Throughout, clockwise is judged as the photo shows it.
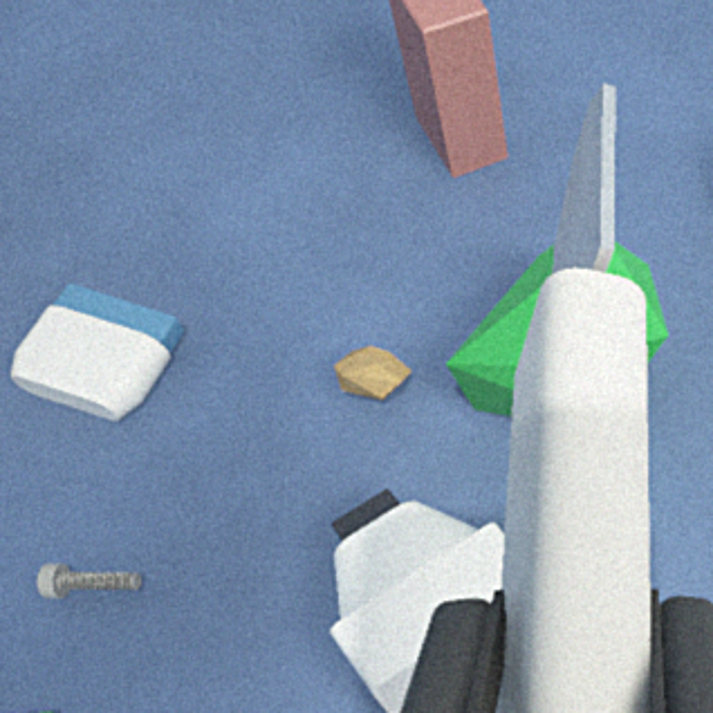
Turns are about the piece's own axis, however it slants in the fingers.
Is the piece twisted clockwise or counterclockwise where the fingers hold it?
Clockwise
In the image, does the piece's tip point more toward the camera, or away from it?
Away
